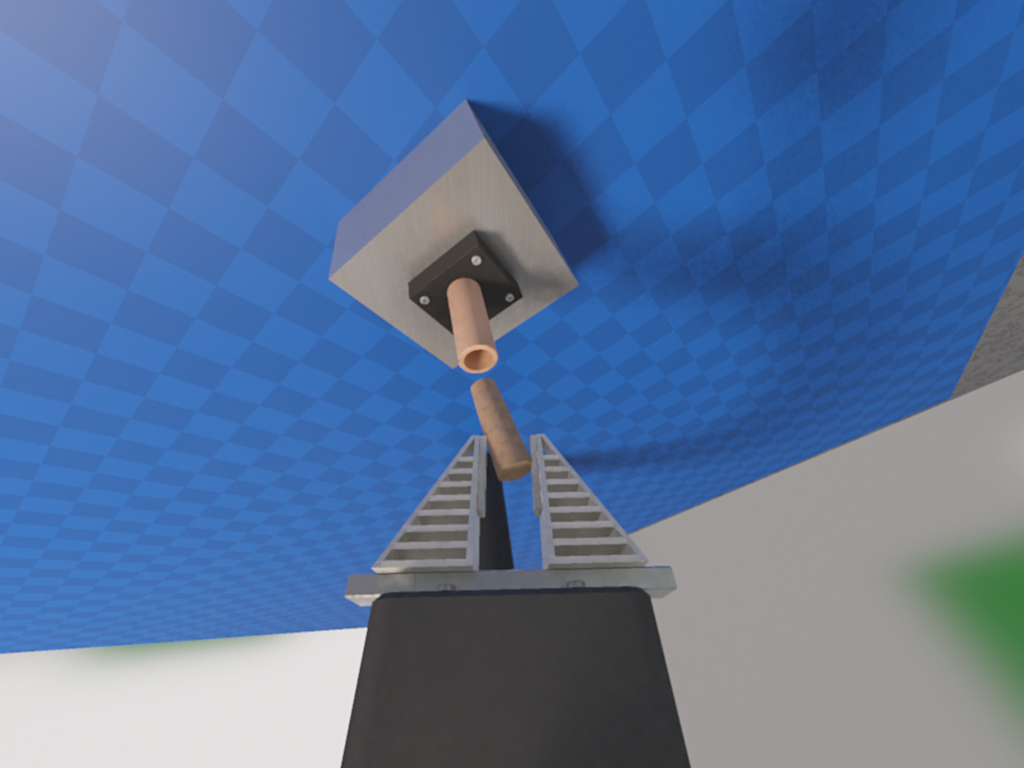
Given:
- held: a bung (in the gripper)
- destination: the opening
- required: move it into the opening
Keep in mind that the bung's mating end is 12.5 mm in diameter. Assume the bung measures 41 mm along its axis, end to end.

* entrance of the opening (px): [478, 360]
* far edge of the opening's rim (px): [480, 370]
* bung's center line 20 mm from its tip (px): [497, 424]
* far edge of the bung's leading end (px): [484, 394]
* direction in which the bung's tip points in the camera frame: [-0.32, -0.73, 0.60]
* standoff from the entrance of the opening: 11.3 mm
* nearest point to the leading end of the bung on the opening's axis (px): [482, 379]
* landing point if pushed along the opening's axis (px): [479, 367]

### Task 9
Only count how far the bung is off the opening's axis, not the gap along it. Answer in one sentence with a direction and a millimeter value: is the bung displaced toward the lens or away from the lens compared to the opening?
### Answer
It is displaced 4.5 mm away from the lens.

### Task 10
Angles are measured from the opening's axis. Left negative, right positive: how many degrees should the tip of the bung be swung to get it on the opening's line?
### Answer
7°

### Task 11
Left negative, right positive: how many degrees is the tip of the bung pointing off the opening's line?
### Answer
-7°
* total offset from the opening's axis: 4.5 mm
